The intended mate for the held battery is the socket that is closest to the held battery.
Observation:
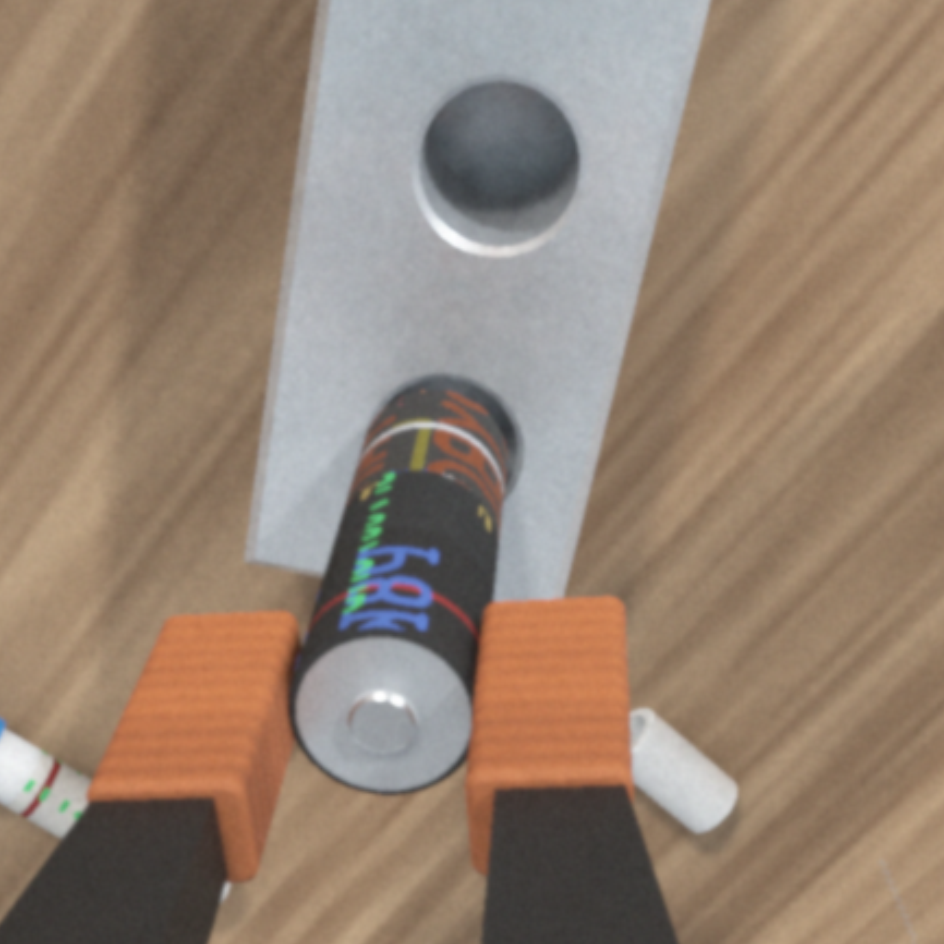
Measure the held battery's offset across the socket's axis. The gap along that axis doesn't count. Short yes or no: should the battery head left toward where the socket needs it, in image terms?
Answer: No
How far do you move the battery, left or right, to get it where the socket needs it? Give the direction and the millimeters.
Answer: 0.8 mm right
